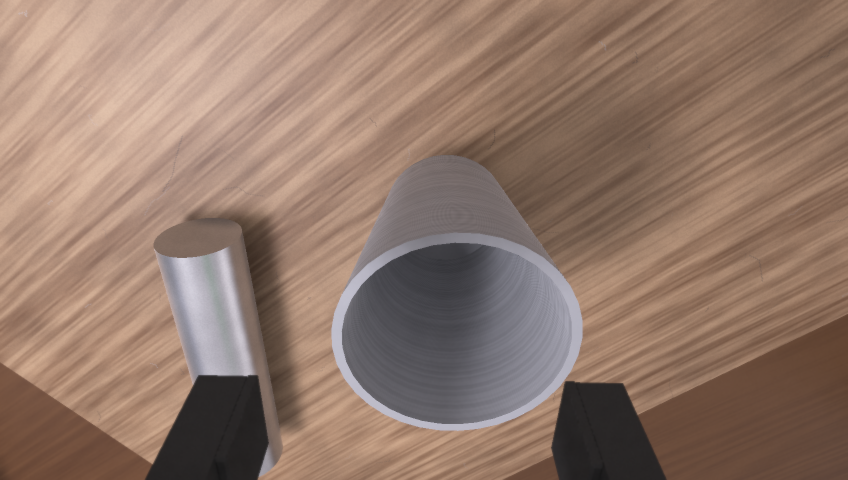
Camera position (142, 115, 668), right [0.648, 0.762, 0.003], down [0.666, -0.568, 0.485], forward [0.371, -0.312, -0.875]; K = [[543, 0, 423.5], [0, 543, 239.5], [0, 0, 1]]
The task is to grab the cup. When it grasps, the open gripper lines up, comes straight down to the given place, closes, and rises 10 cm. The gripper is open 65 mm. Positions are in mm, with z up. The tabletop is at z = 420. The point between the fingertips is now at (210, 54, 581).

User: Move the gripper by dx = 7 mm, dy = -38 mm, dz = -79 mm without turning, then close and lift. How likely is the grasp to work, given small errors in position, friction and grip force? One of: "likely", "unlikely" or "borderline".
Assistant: likely

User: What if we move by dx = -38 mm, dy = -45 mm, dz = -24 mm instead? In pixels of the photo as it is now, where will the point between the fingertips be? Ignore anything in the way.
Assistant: (188, 343)

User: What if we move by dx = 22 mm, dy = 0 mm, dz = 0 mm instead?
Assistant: (472, 463)

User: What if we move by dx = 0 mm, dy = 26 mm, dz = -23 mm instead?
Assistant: (493, 291)

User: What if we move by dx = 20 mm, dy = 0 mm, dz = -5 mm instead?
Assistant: (466, 442)

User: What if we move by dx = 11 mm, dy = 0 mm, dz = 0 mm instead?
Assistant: (442, 438)

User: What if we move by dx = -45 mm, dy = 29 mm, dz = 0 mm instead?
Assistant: (369, 191)

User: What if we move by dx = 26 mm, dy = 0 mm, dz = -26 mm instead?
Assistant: (473, 391)

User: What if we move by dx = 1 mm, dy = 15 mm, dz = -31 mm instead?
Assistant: (459, 297)
